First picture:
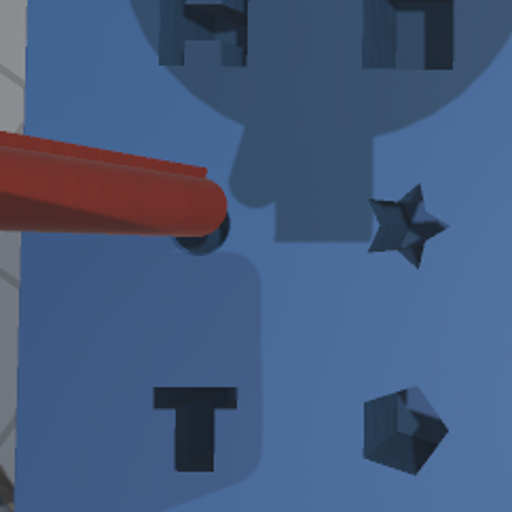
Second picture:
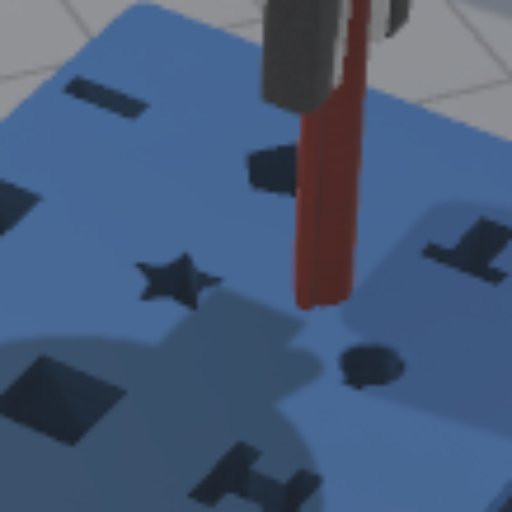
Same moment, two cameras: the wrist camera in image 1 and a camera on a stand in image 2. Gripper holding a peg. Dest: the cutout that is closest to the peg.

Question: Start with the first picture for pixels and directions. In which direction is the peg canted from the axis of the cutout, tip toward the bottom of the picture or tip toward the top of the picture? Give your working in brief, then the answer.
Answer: Tip at (197, 207)
30 mm back along its center line: (62, 194)
If it were straight, that would be at (58, 208)
The difference has a component of 13.7 px toward the top of the picture
At about 7.05 px/mm, that's 13.7 / 7.05 = 1.9 mm
Its tail end leans asin(1.9 / 30) = 4° that way, so its tip points toward the bottom of the picture
Answer: down

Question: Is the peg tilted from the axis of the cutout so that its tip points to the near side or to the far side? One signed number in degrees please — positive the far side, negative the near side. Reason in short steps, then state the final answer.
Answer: If it were straight, the peg would be seen about 33° from end-on
It's seen about 32° from end-on
Its tail end leans 33 - 32 = 1° to the near side, so its tip points to the far side
Answer: 1

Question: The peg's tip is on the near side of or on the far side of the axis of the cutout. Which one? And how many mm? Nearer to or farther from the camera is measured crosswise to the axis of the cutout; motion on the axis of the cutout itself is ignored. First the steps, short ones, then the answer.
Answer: The first picture: tip at (197, 207), cutout at (199, 224)
The second picture: tip at (322, 286), cutout at (371, 362)
Let g be the gap along the axis, d the offset away from the first picture's camera, and s the offset downward in the first picture
s ≈ -3.3 mm
In the first picture it looks 0.2 mm out along the axis: 0.54 g + 0.84 d + 0.01 s = 0.2
In the second picture it looks 12.6 mm out along the axis: 0.77 g - 0.25 d + 0.58 s = 12.6
Solving: g = 15.7 mm, d = -9.8 mm
Answer: 9.8 mm to the near side
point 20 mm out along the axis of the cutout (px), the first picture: (125, 227)
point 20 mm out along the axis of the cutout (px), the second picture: (382, 276)
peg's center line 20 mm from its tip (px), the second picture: (327, 199)
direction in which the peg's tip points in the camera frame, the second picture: [0.04, 0.64, 0.77]
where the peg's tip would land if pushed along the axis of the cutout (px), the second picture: (315, 354)
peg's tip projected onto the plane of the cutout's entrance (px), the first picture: (247, 206)

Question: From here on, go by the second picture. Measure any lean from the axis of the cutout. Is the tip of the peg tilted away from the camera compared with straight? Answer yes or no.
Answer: yes
